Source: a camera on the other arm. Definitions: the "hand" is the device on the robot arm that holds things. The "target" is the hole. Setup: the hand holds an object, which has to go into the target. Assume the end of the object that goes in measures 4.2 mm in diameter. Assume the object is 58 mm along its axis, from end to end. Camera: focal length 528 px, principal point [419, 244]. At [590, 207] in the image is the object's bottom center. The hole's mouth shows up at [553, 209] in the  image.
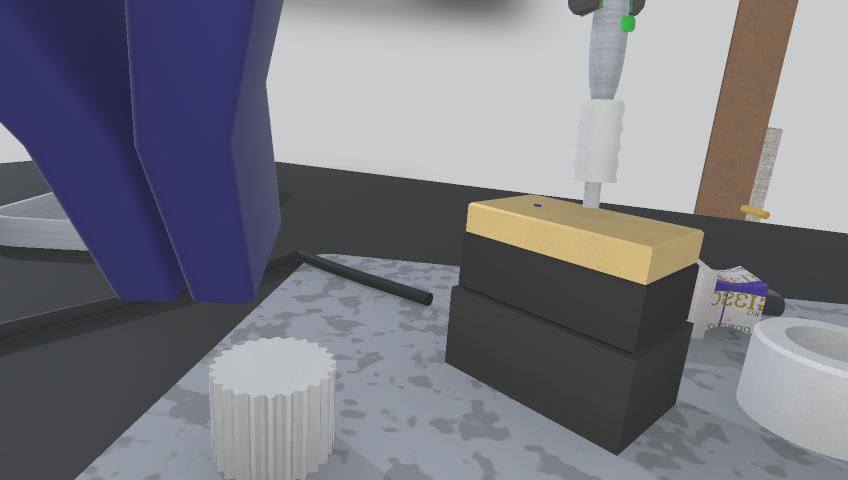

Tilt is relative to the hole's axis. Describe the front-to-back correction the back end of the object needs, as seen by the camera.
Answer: Leaning toward the camera
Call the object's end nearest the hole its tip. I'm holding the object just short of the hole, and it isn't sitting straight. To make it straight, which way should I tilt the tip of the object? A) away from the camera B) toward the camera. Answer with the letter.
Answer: A
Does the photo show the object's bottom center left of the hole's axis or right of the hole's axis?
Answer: Right
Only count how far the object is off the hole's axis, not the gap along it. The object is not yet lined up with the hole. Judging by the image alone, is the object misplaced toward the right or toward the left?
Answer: Toward the right
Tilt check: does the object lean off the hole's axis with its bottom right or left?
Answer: Right
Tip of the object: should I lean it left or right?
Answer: Left.
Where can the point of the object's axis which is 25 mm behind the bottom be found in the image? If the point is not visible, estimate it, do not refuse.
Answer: [600, 111]
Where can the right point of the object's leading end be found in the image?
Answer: [598, 208]
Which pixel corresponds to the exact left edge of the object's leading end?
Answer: [582, 206]
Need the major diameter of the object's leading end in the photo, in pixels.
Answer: 16
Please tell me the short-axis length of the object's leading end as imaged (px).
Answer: 2
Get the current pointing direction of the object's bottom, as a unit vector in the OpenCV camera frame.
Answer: [-0.05, 0.98, 0.18]
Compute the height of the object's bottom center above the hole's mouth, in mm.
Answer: 1.7
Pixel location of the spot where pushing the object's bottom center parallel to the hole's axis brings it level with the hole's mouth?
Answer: [589, 213]
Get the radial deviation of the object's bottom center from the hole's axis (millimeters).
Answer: 9.6
